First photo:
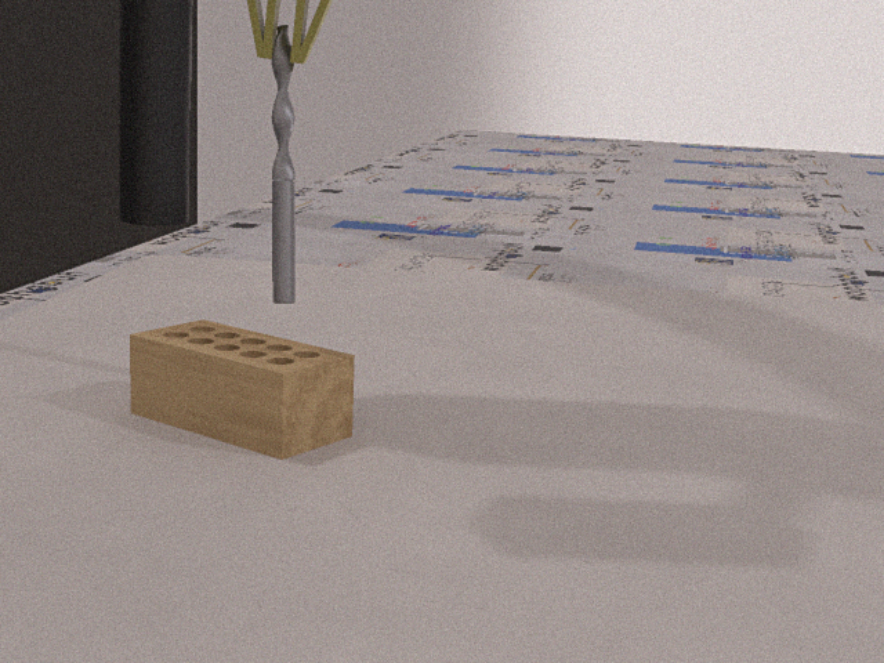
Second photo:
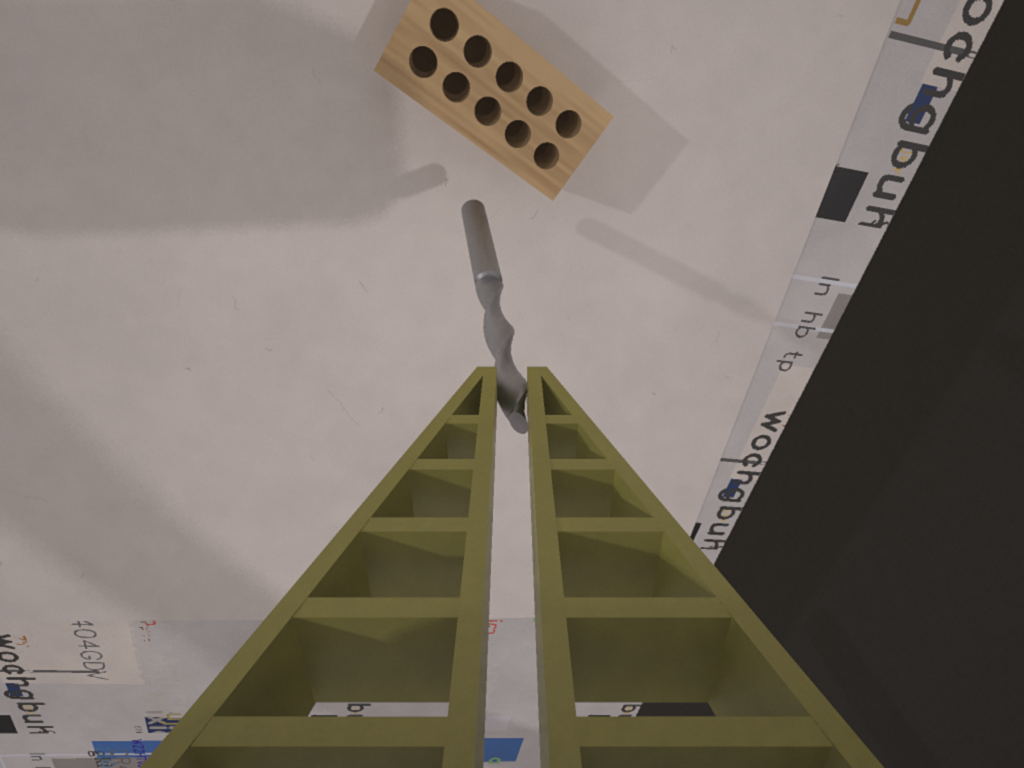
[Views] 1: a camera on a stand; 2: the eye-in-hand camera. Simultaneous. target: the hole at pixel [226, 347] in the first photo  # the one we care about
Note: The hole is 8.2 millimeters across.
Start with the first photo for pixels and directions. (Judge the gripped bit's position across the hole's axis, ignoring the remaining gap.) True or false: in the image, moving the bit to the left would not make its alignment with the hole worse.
True
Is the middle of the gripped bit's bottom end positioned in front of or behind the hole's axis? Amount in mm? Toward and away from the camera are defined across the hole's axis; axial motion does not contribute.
35 mm behind
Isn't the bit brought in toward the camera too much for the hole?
No
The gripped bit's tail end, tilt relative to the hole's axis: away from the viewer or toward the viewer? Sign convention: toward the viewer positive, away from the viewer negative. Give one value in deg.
-12.9
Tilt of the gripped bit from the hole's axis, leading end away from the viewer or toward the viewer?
Toward
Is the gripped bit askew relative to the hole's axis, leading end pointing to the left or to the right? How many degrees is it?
0.9° right
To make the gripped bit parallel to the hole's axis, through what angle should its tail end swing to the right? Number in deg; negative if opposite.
+0.9
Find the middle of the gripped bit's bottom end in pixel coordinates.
[284, 304]
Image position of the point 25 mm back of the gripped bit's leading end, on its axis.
[283, 228]
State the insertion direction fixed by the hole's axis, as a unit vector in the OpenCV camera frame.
[-0.04, 0.97, 0.22]
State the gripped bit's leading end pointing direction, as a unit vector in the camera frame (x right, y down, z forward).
[0.00, 1.00, 0.00]
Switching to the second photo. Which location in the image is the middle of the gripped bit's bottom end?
[472, 209]
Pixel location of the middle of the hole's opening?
[509, 77]
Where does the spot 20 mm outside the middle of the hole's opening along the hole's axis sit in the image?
[516, 83]
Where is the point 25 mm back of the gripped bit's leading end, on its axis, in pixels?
[482, 251]
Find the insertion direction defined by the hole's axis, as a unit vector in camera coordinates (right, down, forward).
[-0.10, -0.53, 0.84]
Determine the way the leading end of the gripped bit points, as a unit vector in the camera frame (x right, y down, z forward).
[-0.15, -0.69, 0.70]
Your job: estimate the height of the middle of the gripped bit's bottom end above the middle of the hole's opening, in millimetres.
6
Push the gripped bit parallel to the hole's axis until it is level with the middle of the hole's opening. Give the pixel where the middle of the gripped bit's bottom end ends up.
[472, 204]
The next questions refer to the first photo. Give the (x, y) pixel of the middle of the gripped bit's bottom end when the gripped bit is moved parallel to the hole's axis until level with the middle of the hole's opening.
[283, 323]
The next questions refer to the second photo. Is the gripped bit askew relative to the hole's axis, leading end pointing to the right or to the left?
Left
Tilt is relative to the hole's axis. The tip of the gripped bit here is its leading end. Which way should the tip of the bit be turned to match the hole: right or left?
Right
